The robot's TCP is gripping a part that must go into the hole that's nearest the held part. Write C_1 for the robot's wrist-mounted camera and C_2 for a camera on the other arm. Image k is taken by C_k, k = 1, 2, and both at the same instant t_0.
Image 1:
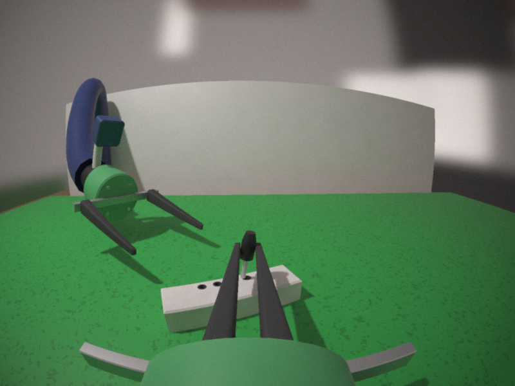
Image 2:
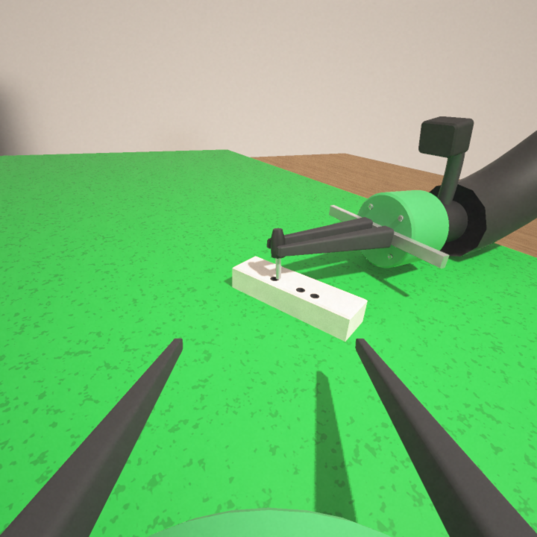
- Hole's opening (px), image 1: [246, 277]
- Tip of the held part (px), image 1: [242, 277]
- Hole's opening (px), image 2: [274, 278]
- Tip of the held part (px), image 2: [278, 278]
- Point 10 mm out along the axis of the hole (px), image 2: [275, 267]
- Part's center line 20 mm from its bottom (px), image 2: [278, 253]
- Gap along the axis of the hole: 1 mm
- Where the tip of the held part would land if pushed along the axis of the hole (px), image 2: [278, 280]
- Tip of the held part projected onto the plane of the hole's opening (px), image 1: [242, 278]
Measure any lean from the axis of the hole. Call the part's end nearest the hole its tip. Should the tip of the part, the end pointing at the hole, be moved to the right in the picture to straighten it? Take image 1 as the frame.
Yes
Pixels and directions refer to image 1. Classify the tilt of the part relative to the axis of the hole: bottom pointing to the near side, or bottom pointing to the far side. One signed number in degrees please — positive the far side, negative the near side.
0
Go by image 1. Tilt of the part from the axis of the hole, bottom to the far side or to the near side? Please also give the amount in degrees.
0 degrees
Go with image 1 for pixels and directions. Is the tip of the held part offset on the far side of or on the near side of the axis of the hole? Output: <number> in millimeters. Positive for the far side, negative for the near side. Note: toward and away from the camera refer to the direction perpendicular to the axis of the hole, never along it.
-2
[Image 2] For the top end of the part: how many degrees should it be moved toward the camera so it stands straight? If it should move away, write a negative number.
+7°
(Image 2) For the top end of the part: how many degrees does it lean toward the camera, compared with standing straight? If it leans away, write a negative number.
-7°
